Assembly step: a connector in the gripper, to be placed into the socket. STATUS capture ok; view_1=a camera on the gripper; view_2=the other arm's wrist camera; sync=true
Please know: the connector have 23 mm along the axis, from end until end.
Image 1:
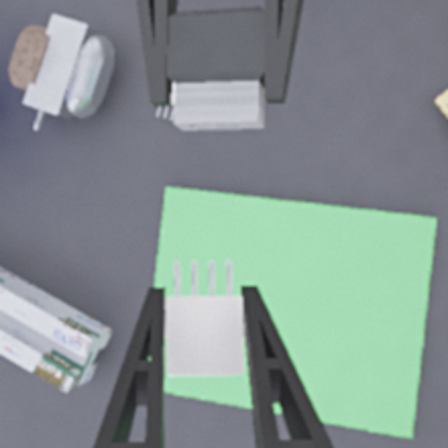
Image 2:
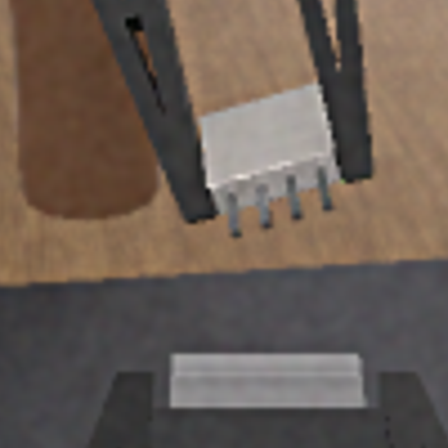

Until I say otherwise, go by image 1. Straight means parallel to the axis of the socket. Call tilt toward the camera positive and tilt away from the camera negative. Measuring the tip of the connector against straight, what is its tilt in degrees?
-4.4°

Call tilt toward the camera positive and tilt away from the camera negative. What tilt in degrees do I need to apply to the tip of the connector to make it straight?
+4.4°

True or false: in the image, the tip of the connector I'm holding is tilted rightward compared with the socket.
False

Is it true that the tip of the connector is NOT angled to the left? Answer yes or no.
no

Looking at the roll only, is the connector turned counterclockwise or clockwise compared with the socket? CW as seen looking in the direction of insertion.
clockwise

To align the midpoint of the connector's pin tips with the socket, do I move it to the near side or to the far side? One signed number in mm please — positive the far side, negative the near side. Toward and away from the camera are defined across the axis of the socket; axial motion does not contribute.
+0.5

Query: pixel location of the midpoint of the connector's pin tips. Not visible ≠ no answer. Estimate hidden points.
[202, 260]

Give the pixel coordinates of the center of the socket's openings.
[219, 125]

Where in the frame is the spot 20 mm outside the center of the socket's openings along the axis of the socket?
[216, 221]

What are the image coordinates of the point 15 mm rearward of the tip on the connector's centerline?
[204, 336]

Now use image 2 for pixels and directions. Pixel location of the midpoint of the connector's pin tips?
[281, 221]

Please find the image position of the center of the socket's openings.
[265, 385]

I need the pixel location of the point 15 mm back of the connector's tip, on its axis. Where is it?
[269, 147]

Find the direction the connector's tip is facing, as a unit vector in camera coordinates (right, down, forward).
[0.06, 0.51, -0.86]

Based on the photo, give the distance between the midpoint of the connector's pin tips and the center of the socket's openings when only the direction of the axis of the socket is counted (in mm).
28.0 mm

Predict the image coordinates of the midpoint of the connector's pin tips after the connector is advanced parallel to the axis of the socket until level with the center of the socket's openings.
[290, 376]

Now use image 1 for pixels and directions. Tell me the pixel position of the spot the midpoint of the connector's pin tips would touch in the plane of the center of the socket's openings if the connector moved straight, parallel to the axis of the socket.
[206, 125]
